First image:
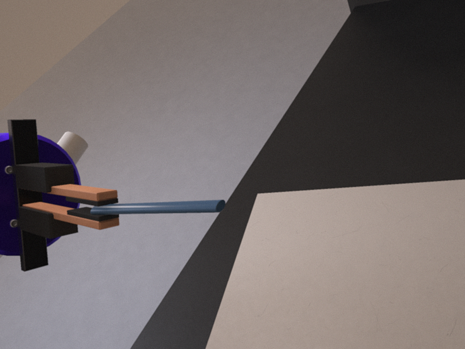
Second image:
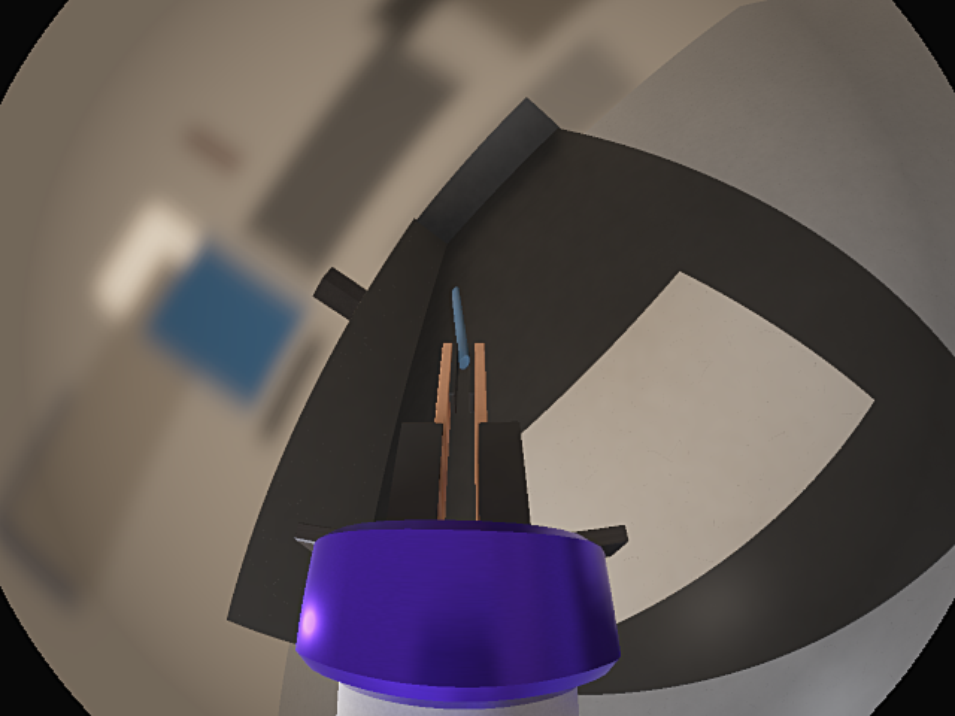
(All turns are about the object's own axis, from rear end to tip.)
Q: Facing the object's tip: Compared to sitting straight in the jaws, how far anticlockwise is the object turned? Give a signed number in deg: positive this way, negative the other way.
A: +20
